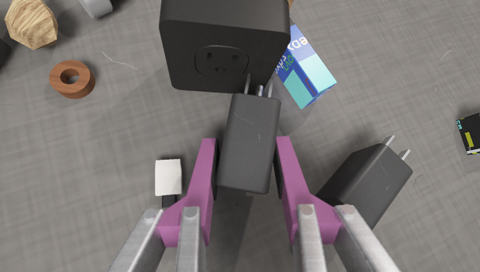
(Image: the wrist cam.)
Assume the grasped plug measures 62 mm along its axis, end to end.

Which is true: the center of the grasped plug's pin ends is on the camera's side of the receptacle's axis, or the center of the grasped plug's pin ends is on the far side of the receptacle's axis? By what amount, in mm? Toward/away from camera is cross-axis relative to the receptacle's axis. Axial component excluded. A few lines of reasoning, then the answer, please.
Leading end at (260, 81), receptacle at (221, 63)
Gap along the axis ≈ 4.3 mm
Pushed straight in, it lands at (259, 74)
Its miss has a component of 11.1 px away from the camera
Scale that way ≈ 0.96 px/mm
Offset = 11.1 / 0.96 = 11.6 mm
So: Far side, 11.6 mm

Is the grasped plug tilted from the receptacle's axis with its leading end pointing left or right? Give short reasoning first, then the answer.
Leading end at (260, 81)
50 mm back along its center line: (245, 167)
If it were straight, that would be at (262, 168)
The difference has a component of 16.6 px left
At about 1.91 px/mm, that's 16.6 / 1.91 = 8.7 mm
Its rear end leans asin(8.7 / 50) = 10° that way, so its leading end points right
So: Right

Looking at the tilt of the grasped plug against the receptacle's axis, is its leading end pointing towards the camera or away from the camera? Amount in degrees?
Towards, 2 degrees

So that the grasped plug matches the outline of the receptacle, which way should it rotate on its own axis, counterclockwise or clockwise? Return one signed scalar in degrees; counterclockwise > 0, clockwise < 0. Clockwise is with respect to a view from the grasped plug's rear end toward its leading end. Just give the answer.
-10

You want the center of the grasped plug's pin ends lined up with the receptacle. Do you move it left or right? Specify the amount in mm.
Left, 21.4 mm

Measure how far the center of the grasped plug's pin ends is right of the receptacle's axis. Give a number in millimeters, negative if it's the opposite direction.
21.4
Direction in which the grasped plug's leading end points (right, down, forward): [0.17, -0.96, 0.24]
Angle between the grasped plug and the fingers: 41 degrees
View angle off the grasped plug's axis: 63 degrees
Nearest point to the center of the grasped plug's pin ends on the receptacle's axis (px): (221, 71)
